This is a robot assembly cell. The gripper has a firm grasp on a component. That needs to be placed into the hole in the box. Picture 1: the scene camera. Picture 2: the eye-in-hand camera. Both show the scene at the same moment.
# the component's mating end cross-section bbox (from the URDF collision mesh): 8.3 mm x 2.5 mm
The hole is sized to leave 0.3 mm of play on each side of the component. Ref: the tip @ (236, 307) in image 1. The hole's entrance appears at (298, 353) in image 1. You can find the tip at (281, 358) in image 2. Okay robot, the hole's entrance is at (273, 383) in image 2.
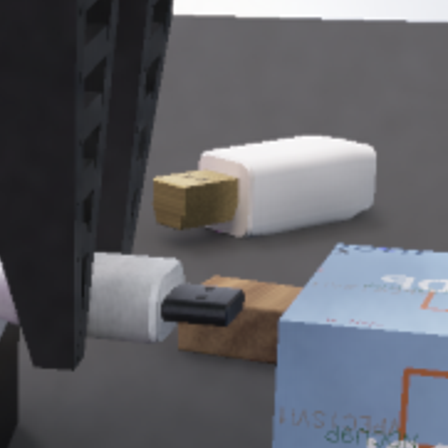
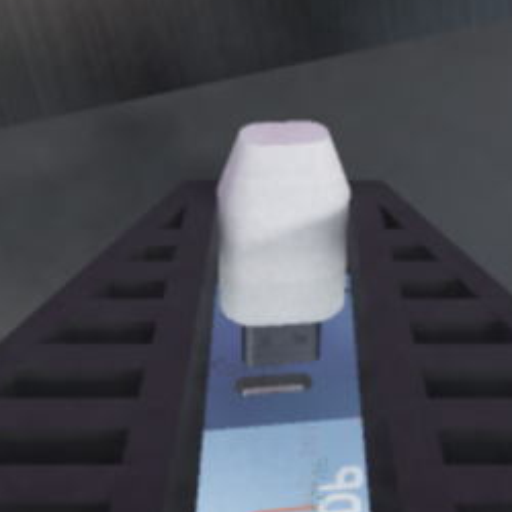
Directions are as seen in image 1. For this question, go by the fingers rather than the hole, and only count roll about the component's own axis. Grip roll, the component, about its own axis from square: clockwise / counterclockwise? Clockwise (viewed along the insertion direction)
counterclockwise
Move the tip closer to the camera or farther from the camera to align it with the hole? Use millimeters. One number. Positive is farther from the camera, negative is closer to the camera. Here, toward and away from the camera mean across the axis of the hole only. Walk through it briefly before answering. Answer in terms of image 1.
Image 1: tip at (236, 307), hole at (298, 353)
Image 2: tip at (281, 358), hole at (273, 383)
Let g be the gap along the axis, d the offset away from image 1's camera, and s the offset downward in image 1
s ≈ -4.0 mm
In image 1 it looks 6.8 mm out along the axis: 0.99 g - 0.17 d = 6.8
In image 2 it looks 0.8 mm across the axis (right is positive): 0.92 d - 0.39 s = 0.8
Solving: g = 6.7 mm, d = -0.8 mm
=> 0.8
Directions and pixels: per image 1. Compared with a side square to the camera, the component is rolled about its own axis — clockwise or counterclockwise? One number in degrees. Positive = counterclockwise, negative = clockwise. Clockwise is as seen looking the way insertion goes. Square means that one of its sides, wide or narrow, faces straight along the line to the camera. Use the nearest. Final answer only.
-16
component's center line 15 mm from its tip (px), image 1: (95, 294)
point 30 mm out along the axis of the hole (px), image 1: (18, 326)
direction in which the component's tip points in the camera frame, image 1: [0.96, 0.12, -0.26]
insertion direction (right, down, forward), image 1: [0.96, 0.12, -0.26]
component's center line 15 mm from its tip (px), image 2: (282, 236)
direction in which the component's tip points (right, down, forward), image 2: [-0.01, 0.89, 0.46]
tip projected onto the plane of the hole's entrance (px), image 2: (281, 408)
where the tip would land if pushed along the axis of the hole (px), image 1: (301, 313)
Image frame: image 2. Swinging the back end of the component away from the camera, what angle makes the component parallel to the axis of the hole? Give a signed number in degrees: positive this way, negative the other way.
0
